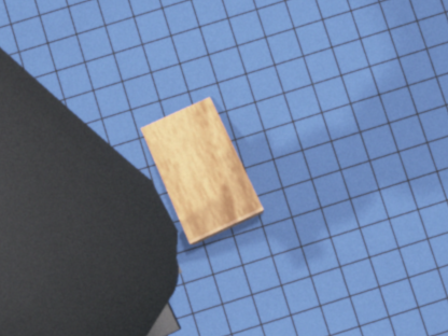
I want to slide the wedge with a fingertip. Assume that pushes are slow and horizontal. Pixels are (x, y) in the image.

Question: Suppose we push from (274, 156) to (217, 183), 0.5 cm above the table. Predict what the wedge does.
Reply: It slides along with almost no turn.
